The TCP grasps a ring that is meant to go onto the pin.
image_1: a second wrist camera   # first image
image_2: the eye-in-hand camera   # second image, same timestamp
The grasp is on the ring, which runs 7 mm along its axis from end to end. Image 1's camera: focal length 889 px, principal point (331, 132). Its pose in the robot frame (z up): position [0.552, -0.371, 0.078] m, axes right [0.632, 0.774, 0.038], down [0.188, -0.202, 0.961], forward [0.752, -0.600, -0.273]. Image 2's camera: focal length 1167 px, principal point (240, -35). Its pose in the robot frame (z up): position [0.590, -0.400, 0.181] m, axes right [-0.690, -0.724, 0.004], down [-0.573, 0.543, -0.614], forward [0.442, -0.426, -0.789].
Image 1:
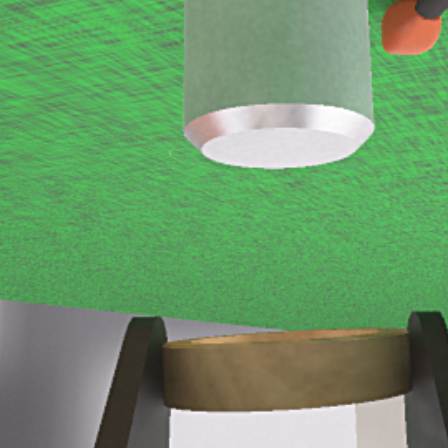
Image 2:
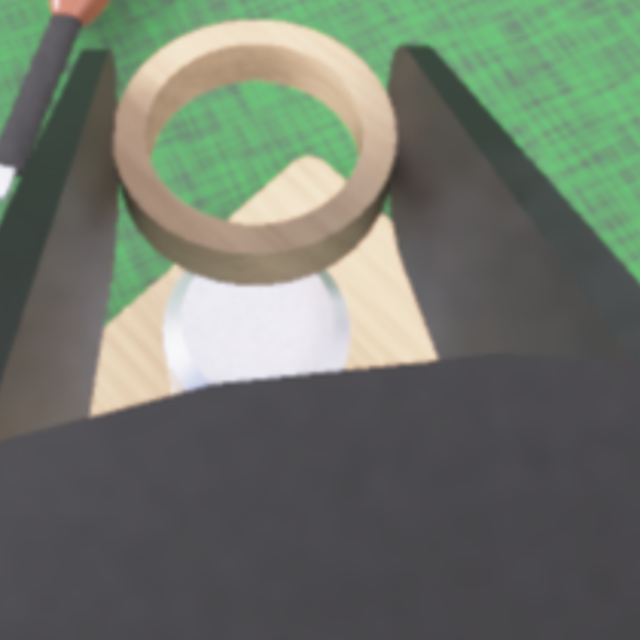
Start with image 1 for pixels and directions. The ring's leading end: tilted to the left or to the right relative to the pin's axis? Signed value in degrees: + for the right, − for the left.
-1
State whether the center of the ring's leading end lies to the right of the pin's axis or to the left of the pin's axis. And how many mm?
Right, 0.2 mm
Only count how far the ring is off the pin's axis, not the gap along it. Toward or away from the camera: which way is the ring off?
Away from the camera
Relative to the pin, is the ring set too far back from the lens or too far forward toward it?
Too far back from the lens, 8.9 mm.
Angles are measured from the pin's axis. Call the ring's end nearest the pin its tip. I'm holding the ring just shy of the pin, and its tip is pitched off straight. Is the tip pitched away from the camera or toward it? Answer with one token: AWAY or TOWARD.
TOWARD
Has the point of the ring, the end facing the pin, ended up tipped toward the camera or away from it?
Toward the camera
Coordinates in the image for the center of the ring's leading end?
(286, 335)
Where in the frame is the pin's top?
(279, 149)
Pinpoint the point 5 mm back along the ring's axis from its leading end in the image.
(288, 380)
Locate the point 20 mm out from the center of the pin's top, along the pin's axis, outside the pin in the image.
(284, 331)
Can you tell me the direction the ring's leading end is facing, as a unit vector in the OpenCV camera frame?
[-0.05, -0.98, 0.18]
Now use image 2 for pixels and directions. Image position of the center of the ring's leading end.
(254, 164)
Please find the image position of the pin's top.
(257, 318)
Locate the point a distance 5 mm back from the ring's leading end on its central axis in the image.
(254, 136)
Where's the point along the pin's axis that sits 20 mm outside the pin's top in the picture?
(260, 243)
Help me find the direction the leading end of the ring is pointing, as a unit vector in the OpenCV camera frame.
[0.02, 0.69, 0.73]
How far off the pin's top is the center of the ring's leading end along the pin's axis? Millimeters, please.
20.0 mm
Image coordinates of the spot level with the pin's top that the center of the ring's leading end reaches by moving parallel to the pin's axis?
(252, 245)
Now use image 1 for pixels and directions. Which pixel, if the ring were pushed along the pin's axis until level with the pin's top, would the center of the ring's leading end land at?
(282, 168)
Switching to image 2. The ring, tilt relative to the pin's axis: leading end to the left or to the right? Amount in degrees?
Right, 2°
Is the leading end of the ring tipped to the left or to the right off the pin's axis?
Right
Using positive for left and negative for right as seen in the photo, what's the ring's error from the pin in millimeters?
+0.8 mm
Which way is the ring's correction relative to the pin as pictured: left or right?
Right
